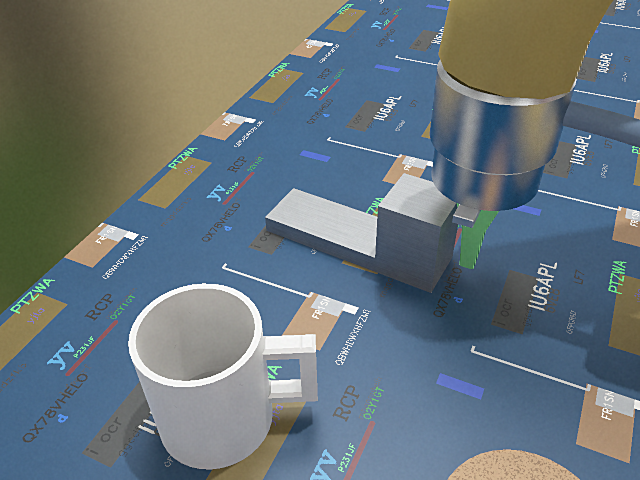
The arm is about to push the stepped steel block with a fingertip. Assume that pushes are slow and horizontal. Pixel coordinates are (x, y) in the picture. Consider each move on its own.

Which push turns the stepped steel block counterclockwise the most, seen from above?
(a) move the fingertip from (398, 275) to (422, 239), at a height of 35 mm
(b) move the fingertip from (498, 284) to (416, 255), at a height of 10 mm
(a)

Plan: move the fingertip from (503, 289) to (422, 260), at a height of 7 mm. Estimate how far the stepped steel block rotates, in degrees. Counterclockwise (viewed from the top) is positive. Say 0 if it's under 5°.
0

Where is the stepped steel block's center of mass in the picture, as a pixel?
(387, 231)
